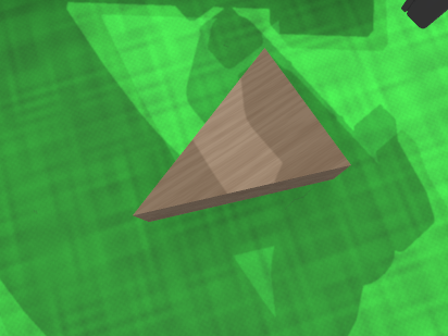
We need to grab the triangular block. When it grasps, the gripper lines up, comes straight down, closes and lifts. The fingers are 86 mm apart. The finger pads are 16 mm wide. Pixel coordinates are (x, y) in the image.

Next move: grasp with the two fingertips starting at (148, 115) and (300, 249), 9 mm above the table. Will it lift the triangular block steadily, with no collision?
Yes
